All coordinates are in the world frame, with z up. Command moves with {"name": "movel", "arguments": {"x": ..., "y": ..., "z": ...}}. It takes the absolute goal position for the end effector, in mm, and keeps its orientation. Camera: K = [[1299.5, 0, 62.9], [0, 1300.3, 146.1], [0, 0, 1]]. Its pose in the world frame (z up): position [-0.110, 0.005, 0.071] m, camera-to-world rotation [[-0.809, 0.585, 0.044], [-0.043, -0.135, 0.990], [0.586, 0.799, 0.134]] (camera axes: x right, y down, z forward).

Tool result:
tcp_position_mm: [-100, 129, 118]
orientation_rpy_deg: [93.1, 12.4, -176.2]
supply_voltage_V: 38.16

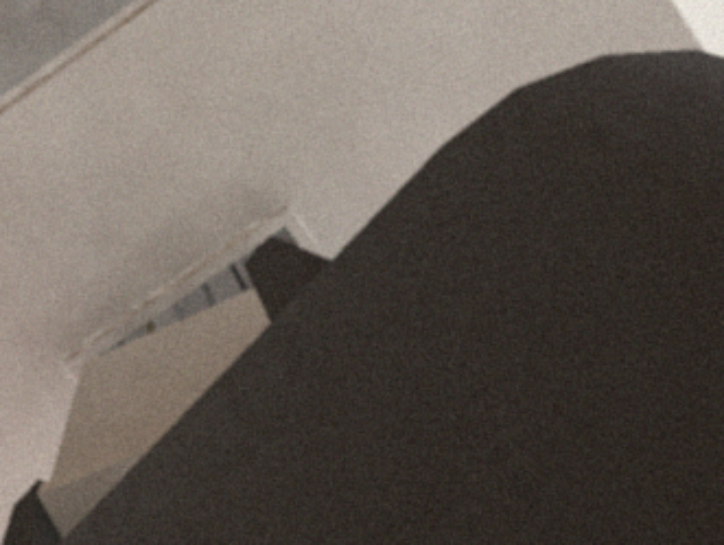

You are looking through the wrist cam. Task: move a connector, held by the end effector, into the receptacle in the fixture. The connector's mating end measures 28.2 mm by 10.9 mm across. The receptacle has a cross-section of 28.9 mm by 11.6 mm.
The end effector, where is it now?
[-100, 129, 118]
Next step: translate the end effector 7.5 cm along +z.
{"name": "movel", "arguments": {"x": -100, "y": 129, "z": 193}}
